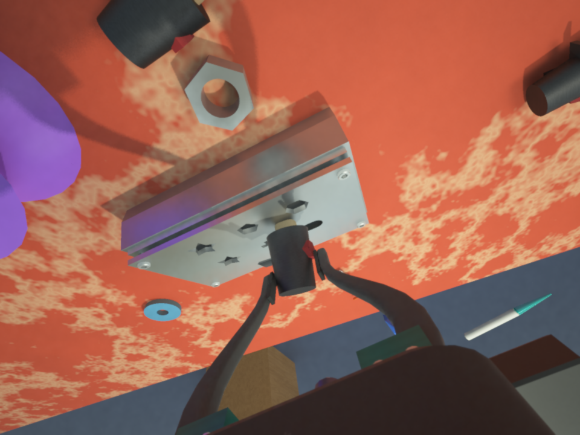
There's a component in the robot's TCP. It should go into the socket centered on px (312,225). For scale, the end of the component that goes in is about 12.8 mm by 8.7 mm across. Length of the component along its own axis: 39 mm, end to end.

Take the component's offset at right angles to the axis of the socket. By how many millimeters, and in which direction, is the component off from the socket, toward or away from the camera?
15.7 mm toward the camera
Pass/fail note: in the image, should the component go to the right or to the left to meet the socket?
To the right
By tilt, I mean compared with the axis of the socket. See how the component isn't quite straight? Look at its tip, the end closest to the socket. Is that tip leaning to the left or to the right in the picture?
Right
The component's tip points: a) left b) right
b
